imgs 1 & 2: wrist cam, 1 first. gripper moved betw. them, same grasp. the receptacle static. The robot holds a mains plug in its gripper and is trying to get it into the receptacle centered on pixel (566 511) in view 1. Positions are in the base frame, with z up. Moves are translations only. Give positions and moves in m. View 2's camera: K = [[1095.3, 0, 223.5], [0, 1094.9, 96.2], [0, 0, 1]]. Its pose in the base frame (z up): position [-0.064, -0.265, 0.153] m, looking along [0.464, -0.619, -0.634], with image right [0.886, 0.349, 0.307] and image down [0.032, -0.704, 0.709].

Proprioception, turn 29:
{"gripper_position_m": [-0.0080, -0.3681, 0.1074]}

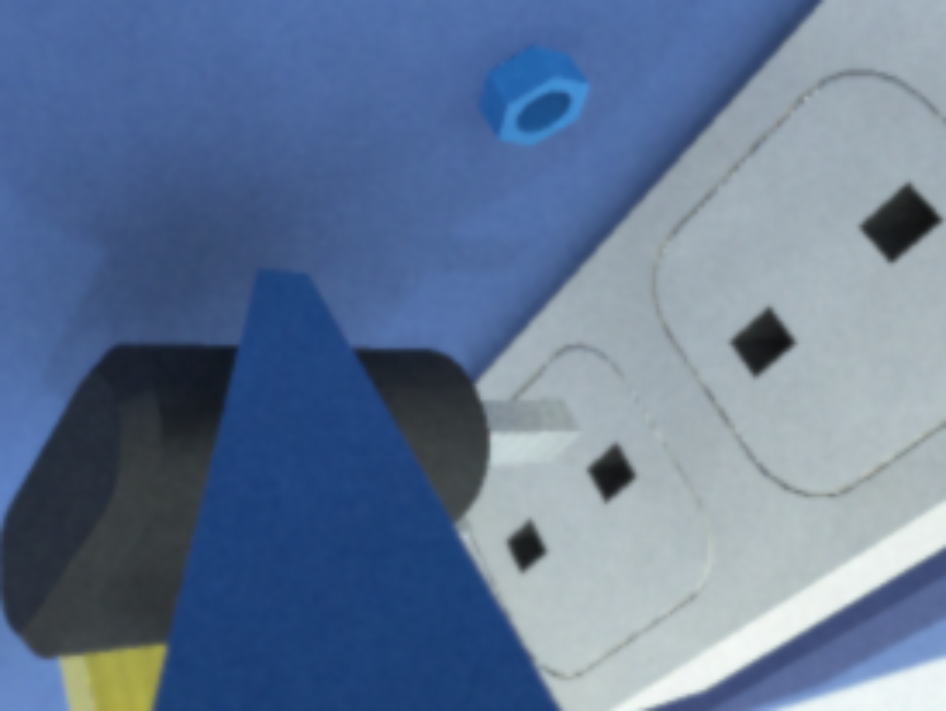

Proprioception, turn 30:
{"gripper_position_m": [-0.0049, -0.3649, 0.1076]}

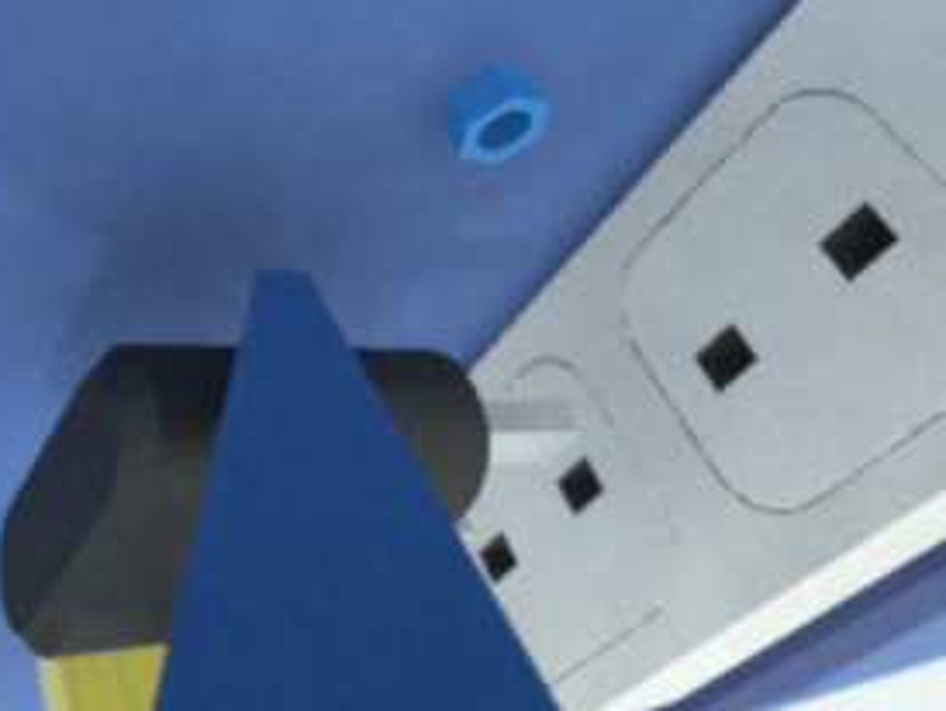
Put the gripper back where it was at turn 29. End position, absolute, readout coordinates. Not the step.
[-0.0080, -0.3681, 0.1074]
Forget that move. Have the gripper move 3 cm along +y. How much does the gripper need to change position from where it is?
[0.0000, 0.0300, 0.0000]
